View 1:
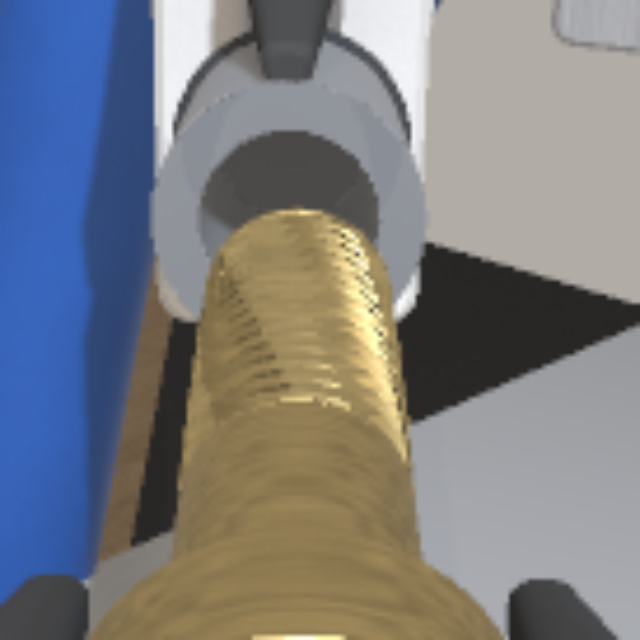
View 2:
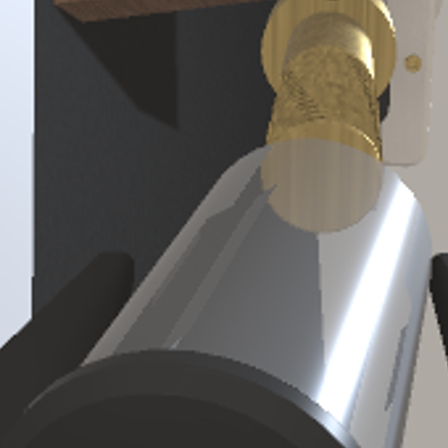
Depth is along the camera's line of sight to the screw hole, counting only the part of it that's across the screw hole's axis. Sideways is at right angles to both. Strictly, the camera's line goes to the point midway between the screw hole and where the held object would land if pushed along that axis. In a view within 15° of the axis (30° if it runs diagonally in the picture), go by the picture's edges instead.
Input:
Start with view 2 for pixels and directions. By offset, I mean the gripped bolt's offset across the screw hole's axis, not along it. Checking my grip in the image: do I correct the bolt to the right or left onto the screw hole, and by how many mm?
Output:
Right, 3.3 mm

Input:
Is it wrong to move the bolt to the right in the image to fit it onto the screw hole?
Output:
No

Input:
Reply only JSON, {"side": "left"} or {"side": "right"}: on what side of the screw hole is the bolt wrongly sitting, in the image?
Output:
{"side": "left"}

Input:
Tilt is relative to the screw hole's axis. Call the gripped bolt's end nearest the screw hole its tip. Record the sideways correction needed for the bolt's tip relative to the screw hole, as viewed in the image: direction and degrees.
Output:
Left, 8°

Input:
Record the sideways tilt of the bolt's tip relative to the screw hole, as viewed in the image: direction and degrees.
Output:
Right, 8°
